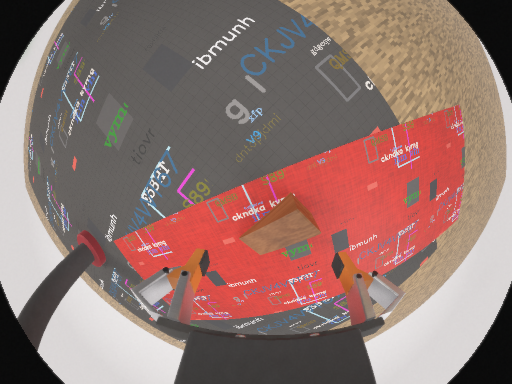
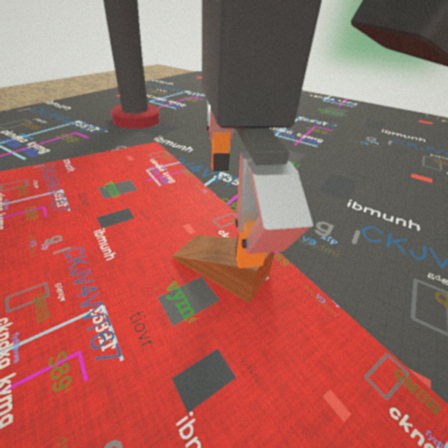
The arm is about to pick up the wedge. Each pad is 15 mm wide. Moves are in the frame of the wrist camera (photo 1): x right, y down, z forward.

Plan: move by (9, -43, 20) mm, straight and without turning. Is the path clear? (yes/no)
yes

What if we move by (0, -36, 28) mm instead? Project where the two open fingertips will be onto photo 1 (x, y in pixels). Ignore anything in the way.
(215, 210) and (323, 213)

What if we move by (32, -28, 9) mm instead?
(248, 222) and (361, 222)
